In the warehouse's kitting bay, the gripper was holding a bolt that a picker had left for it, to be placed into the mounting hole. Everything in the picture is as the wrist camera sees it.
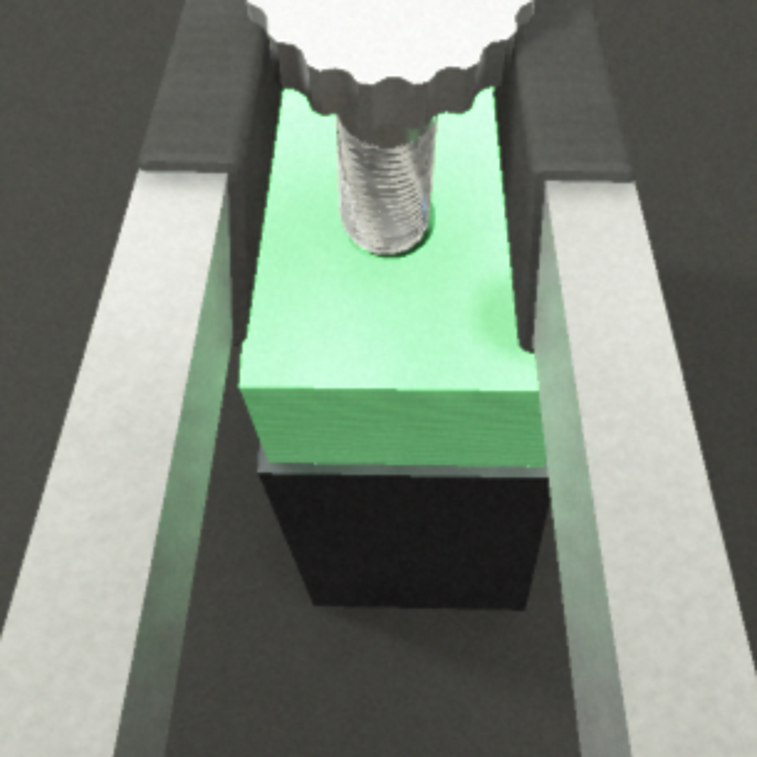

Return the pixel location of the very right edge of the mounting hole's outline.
(435, 210)
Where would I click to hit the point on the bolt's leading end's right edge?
(428, 210)
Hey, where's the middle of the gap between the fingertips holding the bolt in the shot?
(389, 23)
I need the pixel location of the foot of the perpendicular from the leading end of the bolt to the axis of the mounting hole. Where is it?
(385, 145)
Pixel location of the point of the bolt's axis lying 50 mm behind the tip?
(388, 16)
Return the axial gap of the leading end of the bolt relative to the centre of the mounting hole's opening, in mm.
23.0 mm
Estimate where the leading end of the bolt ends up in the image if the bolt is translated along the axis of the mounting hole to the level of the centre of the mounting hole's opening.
(390, 277)
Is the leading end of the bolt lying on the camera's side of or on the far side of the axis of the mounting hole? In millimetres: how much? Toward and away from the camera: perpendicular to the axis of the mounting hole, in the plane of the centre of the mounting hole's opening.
Camera's side, 9.7 mm
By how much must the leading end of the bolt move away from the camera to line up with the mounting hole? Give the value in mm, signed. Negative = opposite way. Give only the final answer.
9.7
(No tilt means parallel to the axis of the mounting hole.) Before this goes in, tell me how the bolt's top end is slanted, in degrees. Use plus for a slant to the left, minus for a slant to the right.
-2.6°
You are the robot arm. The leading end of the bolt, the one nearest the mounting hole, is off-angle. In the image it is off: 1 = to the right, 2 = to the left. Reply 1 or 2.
2
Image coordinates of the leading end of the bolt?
(384, 213)
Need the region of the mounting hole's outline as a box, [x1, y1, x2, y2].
[347, 174, 435, 256]
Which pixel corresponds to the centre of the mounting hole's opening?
(391, 214)
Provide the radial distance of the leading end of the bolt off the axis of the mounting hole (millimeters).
9.7 mm
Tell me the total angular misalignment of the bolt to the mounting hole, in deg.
2.6°
